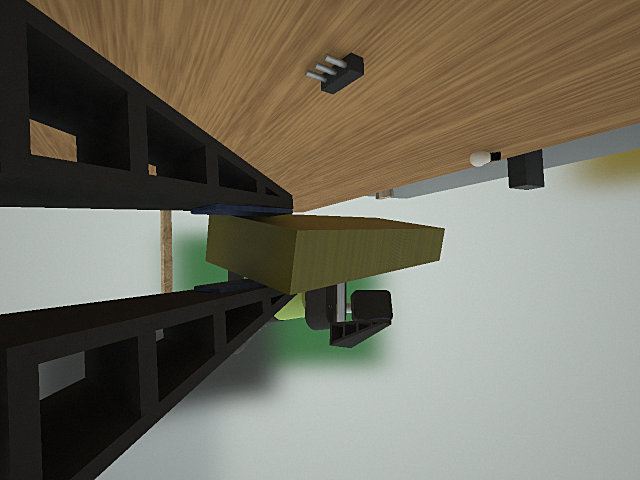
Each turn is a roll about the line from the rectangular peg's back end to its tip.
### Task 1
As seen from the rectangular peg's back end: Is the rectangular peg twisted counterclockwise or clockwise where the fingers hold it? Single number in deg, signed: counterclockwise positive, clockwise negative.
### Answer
-13
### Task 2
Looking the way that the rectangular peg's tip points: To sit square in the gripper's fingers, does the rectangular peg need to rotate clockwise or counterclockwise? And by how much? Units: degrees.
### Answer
Counterclockwise, 13 deg
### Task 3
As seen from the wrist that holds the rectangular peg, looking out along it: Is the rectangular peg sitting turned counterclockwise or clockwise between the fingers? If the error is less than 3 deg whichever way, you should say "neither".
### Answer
Clockwise
